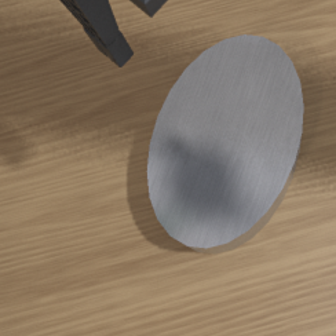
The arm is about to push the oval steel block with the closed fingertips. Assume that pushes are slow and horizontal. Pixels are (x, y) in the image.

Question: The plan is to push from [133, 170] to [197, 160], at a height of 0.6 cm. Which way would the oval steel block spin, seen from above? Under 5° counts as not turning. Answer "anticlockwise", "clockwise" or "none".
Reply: none
